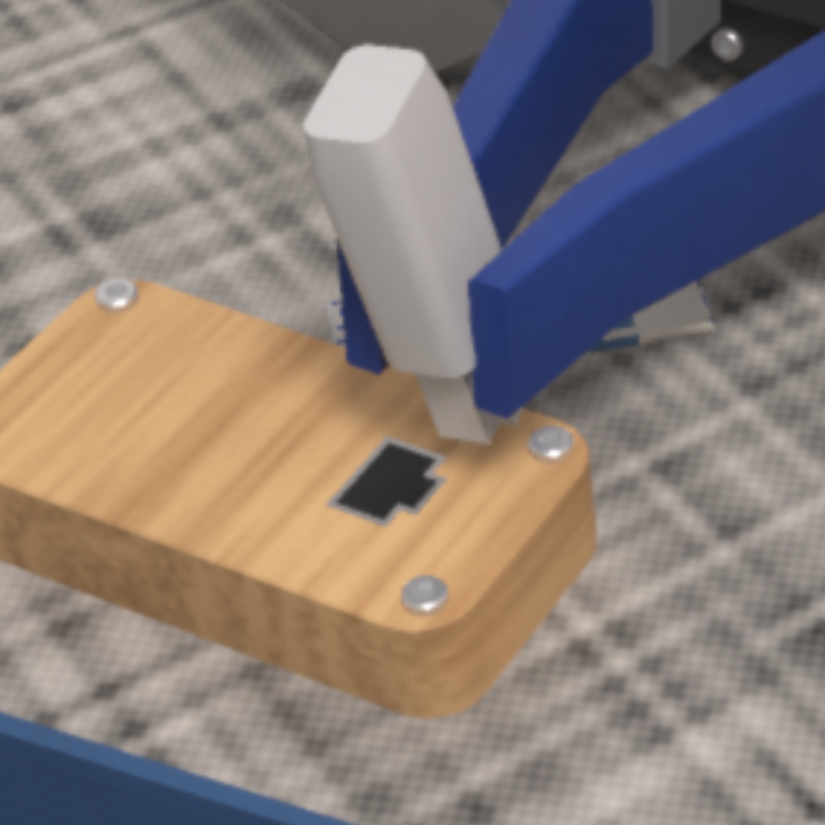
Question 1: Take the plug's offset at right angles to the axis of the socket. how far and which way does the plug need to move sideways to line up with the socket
13.0 mm left
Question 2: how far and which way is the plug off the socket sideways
13.0 mm right
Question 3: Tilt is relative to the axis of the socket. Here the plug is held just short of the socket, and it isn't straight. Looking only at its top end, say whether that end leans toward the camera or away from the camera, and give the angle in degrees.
Toward the camera, 5°
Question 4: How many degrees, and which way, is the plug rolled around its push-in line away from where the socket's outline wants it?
8° counterclockwise.
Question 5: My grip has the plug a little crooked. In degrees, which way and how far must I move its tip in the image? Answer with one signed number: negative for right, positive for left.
9°
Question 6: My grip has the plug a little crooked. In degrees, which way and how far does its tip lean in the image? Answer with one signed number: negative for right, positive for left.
-9°
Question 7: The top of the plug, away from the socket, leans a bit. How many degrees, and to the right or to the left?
9° to the left
